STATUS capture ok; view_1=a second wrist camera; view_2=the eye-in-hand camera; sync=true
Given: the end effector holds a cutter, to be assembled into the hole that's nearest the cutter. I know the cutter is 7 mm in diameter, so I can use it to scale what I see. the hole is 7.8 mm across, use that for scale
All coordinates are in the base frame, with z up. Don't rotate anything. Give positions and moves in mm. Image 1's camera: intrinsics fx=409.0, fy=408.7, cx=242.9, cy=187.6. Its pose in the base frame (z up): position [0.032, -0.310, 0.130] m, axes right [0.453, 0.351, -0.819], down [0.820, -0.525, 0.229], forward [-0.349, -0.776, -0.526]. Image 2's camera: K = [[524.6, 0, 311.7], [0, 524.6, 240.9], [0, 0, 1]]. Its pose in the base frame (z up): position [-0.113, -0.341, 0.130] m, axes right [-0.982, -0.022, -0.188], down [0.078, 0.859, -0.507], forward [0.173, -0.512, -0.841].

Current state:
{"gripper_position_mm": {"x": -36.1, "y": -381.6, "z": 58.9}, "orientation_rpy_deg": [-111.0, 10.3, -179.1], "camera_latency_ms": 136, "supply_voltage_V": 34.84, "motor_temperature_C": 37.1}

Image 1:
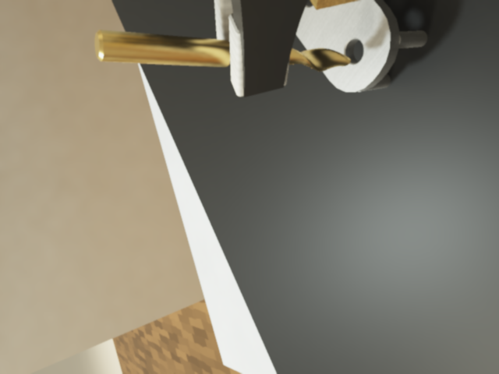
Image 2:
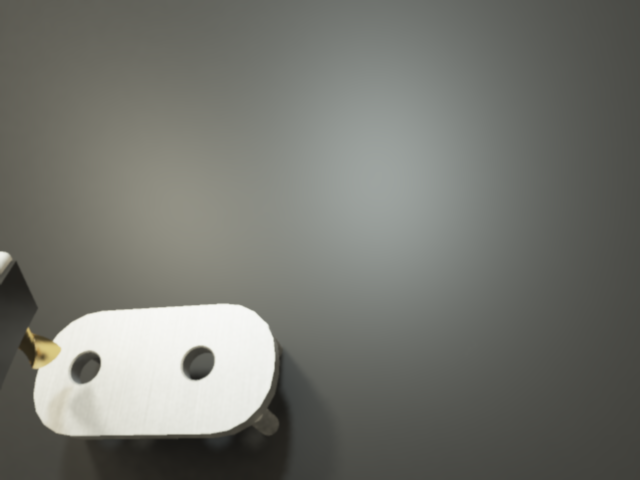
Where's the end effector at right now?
{"x": -36.1, "y": -381.6, "z": 58.9}
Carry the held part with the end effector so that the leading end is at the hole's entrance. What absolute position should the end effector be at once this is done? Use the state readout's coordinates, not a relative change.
{"x": -40.2, "y": -381.8, "z": 50.4}
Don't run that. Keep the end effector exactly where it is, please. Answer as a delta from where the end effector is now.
{"x": 0.0, "y": 0.0, "z": 0.0}
